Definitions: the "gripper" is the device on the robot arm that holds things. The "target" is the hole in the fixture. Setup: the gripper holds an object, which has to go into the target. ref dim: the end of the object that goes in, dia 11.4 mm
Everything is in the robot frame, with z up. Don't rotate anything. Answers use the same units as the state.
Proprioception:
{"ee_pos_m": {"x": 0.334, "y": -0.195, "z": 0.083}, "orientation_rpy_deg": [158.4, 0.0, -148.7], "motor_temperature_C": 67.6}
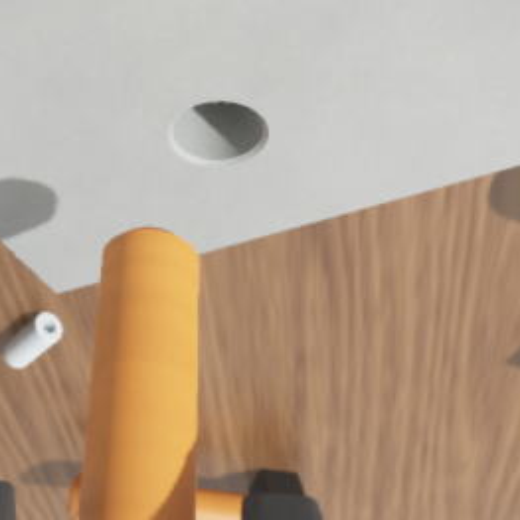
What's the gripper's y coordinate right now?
-0.195 m
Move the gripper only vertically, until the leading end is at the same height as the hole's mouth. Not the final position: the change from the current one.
{"x": 0.000, "y": 0.000, "z": -0.016}
